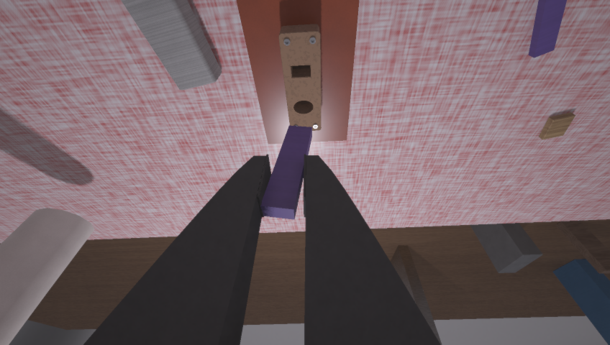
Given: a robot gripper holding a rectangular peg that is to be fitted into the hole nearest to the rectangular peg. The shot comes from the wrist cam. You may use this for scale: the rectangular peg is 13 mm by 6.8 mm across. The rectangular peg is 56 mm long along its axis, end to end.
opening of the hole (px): [300, 71]
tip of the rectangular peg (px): [300, 131]
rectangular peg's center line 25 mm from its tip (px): [292, 160]
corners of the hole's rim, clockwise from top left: [290, 66], [310, 65], [310, 76], [291, 77]
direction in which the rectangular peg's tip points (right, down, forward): [0.14, -0.69, 0.71]
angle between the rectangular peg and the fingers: 9°
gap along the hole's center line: 69 mm
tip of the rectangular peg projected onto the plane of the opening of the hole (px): [301, 79]
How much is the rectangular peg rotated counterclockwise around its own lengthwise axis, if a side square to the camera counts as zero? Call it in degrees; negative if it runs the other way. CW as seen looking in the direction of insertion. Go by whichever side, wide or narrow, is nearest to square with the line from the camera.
+15
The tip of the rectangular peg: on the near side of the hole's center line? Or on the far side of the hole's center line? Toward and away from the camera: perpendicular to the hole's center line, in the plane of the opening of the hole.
far side
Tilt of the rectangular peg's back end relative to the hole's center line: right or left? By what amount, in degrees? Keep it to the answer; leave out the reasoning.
left, 9°
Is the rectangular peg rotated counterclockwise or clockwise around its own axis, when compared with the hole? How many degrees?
clockwise, 3°
